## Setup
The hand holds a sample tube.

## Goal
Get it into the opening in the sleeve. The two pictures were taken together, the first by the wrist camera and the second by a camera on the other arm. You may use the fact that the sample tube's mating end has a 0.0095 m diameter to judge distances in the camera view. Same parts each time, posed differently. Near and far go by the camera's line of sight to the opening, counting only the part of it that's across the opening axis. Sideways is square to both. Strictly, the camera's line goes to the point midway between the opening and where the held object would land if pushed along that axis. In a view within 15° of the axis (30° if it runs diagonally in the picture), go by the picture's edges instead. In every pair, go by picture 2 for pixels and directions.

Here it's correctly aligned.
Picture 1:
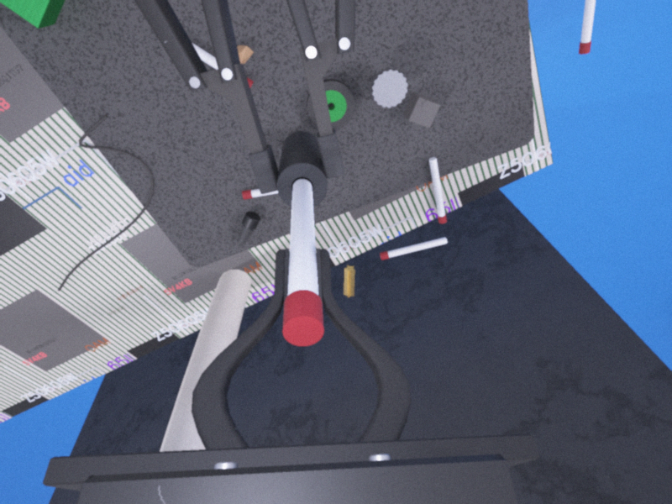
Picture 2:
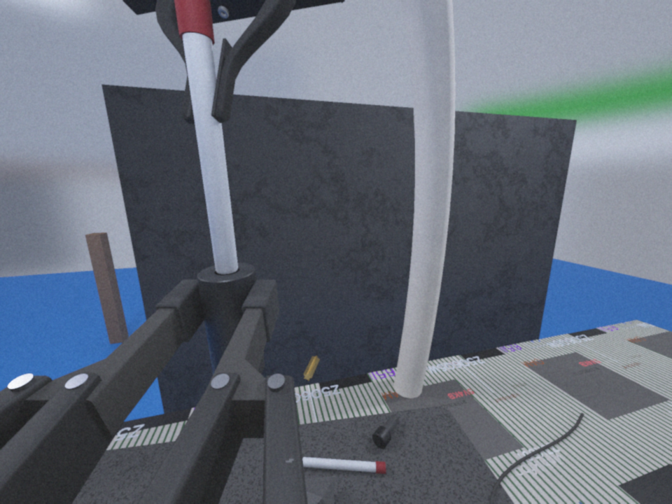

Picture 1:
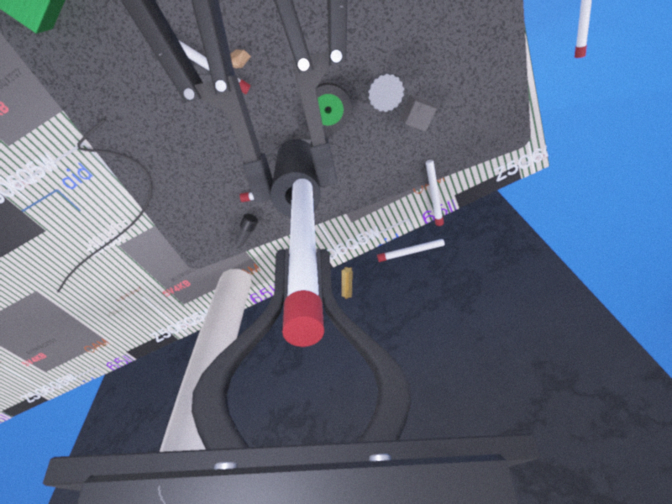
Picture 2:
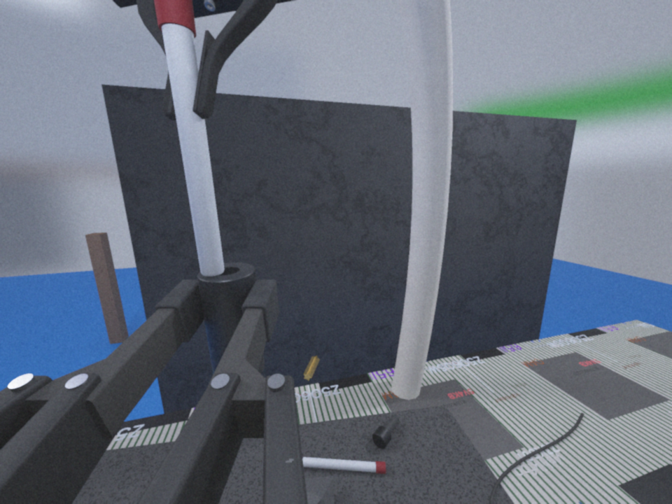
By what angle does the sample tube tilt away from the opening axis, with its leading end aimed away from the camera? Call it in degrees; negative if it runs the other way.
0
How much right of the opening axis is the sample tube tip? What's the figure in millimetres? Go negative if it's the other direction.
-6
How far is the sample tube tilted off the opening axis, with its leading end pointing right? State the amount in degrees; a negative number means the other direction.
0
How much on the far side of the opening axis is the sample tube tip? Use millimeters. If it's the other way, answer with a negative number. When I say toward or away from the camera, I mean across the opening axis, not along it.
-2
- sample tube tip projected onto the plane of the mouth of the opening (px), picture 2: [213, 274]

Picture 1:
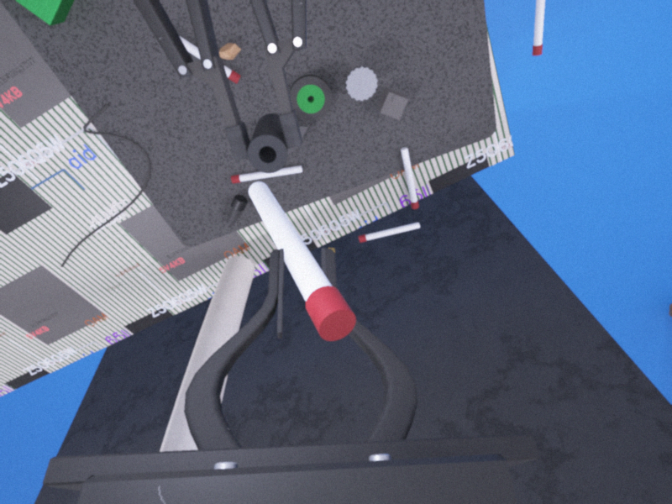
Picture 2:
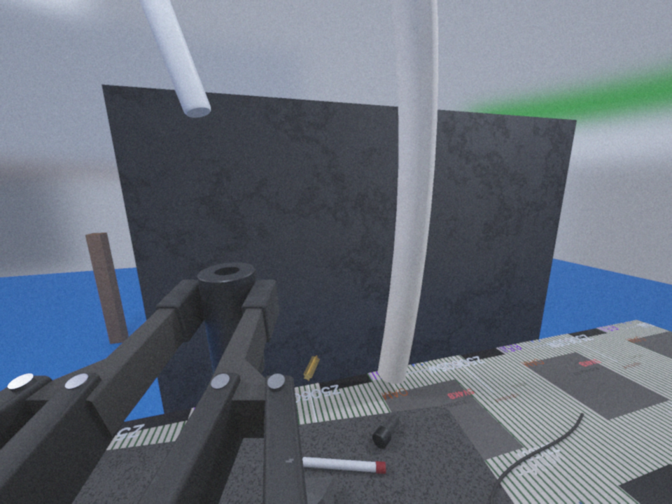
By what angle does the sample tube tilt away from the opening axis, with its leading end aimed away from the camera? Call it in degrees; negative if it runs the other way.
-11
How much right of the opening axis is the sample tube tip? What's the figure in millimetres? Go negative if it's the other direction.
-3
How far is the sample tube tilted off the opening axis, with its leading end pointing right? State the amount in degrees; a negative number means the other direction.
+14
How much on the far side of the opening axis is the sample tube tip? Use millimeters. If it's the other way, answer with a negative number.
-3
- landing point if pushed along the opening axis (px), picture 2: [220, 274]

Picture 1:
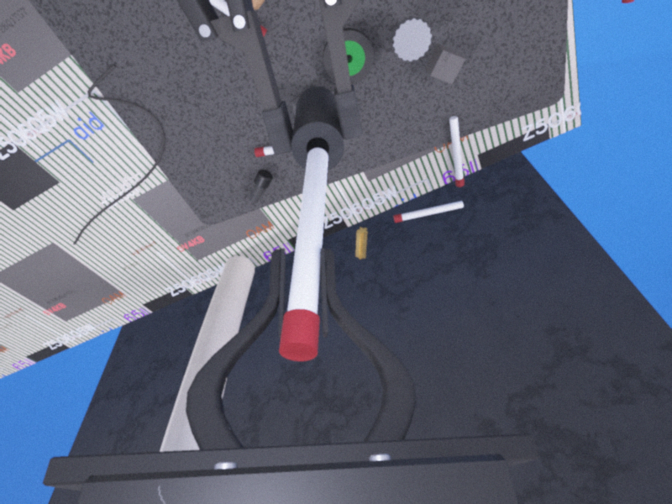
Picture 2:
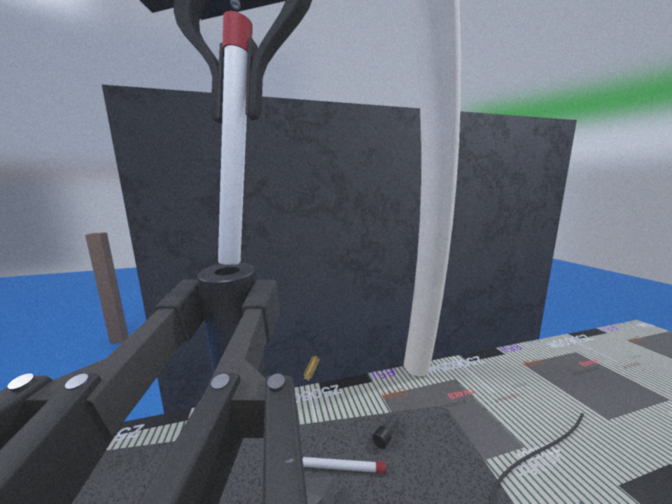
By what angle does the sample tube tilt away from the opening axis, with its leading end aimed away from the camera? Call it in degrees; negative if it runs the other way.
-6
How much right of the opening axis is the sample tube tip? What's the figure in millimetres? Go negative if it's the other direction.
+1
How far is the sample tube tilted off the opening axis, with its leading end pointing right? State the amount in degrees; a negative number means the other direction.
-8
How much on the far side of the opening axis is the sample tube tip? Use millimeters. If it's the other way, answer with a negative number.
+2
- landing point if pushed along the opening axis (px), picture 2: [230, 269]

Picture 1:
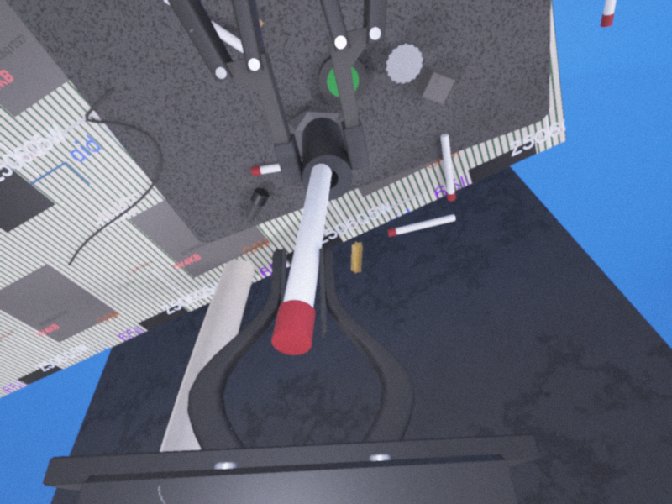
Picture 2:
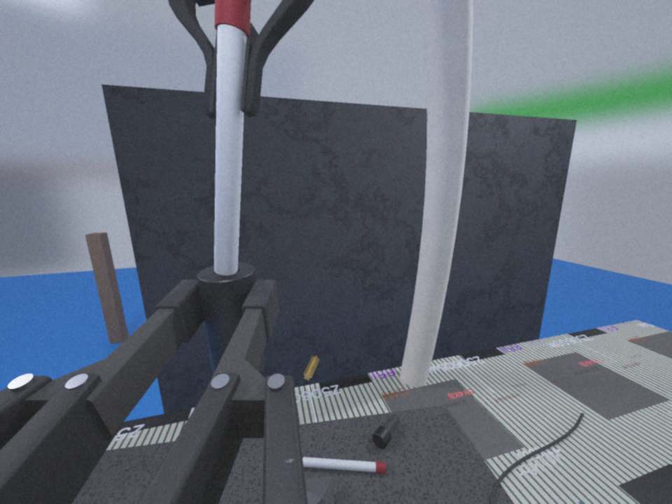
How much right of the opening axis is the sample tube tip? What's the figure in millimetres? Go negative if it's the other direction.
-1
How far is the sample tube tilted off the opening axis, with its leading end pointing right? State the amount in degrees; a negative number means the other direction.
-8
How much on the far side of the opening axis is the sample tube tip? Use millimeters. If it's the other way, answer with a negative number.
-6
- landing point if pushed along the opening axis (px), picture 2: [226, 275]
